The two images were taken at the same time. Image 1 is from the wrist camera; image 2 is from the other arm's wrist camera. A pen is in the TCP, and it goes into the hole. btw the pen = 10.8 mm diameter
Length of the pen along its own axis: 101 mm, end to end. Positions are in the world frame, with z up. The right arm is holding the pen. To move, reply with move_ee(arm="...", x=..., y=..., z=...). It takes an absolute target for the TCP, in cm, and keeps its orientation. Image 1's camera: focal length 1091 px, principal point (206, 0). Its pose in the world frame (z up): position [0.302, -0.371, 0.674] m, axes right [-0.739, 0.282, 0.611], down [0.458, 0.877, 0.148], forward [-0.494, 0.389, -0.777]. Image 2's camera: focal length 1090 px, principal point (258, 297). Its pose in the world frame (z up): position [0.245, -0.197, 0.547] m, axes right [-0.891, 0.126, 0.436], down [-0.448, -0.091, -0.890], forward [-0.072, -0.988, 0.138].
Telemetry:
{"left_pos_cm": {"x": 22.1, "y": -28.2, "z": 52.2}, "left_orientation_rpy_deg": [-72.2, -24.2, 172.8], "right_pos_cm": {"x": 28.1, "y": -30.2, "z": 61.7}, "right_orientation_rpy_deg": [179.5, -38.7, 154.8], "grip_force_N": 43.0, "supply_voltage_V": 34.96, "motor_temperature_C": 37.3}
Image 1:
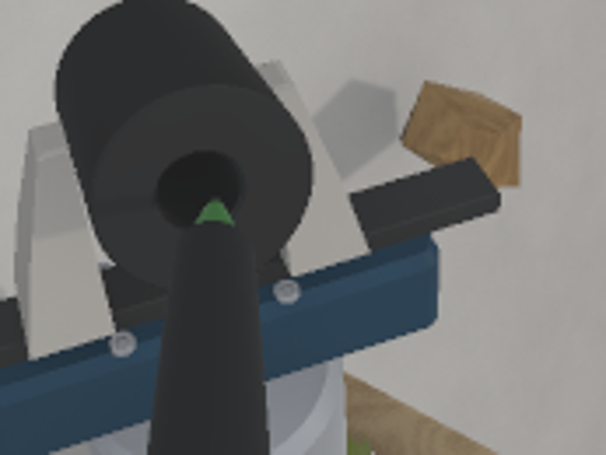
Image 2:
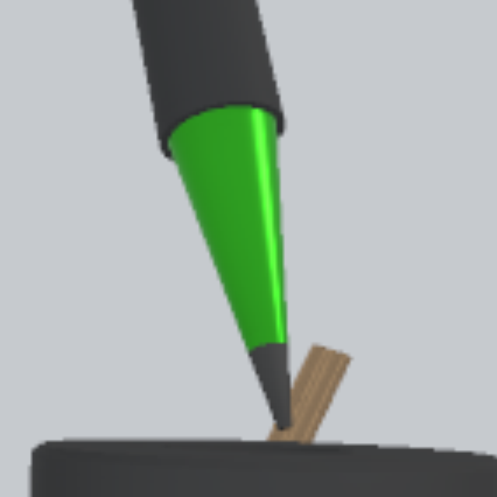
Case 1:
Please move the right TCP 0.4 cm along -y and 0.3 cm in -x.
move_ee(arm="right", x=27.8, y=-30.6, z=61.7)
